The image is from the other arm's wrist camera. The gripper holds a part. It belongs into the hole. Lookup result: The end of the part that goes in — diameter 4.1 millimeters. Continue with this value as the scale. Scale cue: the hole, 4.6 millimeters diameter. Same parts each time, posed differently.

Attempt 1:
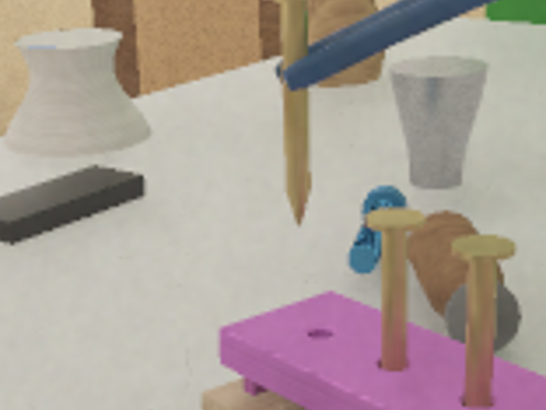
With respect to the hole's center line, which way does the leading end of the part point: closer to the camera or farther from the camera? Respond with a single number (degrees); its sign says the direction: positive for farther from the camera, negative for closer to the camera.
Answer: 0

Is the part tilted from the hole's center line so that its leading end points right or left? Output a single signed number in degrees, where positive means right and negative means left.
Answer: 0
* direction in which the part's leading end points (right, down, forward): [0.05, 0.90, 0.43]
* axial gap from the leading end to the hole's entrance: 19.8 mm

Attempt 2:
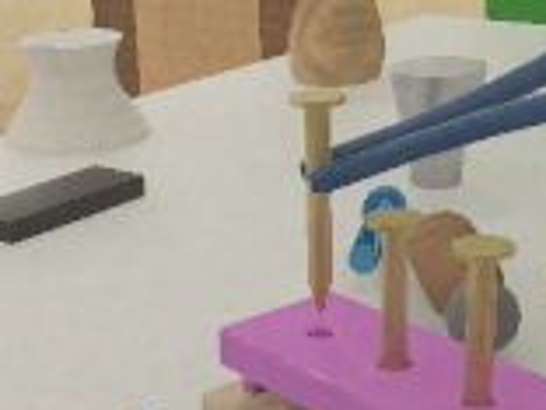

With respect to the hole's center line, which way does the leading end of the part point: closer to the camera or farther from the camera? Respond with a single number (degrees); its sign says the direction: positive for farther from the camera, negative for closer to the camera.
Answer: 0

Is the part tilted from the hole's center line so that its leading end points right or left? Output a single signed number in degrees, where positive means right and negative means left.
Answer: 0
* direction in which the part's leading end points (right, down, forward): [0.05, 0.90, 0.43]
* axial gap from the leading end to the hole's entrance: 3.1 mm

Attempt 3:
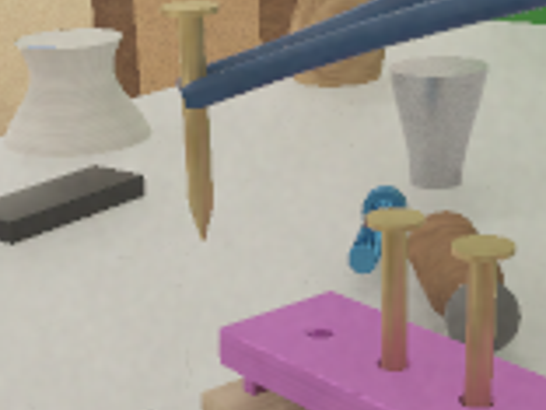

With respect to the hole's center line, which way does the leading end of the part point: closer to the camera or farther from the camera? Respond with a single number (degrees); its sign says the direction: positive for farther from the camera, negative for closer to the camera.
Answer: 0

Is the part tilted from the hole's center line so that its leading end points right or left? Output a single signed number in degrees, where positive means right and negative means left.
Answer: 0
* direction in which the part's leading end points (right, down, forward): [0.05, 0.90, 0.43]
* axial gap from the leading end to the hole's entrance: 18.4 mm

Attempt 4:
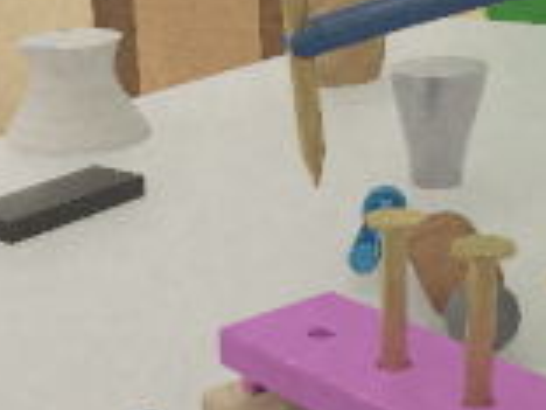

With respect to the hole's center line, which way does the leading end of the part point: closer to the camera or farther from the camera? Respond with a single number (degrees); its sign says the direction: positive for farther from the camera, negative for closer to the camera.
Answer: 5

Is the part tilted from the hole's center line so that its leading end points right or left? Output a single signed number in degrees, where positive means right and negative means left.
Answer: 5
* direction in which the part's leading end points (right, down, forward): [0.15, 0.86, 0.49]
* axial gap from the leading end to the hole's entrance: 25.0 mm

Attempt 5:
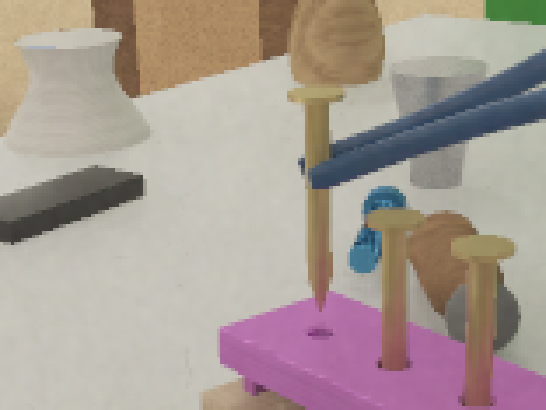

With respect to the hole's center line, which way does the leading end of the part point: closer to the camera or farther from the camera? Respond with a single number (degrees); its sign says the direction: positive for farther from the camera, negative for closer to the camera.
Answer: 0

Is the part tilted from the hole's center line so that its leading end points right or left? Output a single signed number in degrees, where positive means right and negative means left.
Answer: 0
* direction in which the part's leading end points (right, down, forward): [0.05, 0.90, 0.43]
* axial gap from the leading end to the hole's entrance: 3.8 mm

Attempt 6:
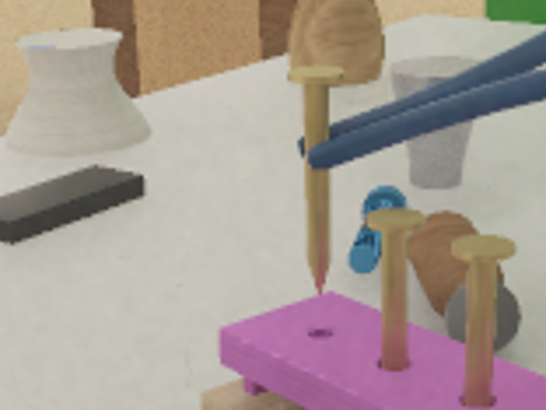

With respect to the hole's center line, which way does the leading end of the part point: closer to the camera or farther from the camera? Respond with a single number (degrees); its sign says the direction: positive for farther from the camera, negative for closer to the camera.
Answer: 0

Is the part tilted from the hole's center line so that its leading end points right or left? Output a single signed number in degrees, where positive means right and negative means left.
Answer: 0
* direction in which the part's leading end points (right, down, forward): [0.05, 0.90, 0.43]
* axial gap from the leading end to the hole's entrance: 6.9 mm

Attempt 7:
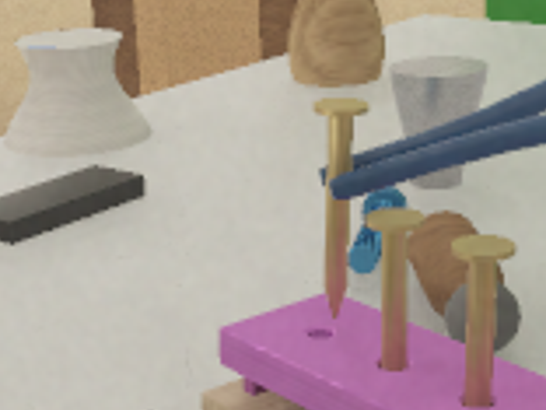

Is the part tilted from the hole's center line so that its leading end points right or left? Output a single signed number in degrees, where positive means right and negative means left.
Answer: -2
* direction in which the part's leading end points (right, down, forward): [0.01, 0.90, 0.43]
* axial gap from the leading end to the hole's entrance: 0.9 mm

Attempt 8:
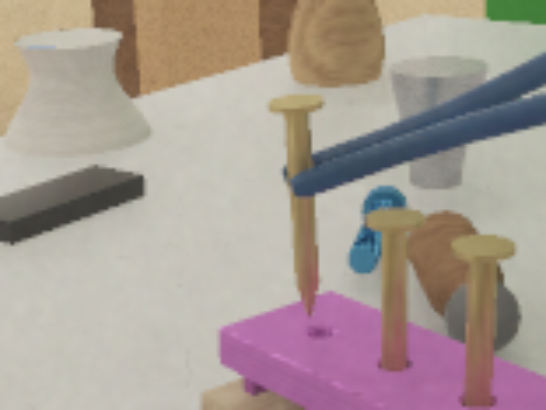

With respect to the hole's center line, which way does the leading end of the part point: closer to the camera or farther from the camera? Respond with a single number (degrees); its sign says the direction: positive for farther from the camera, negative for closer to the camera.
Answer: 1

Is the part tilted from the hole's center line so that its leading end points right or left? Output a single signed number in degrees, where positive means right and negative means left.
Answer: 2
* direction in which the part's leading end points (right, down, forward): [0.09, 0.89, 0.44]
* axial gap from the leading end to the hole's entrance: 2.1 mm
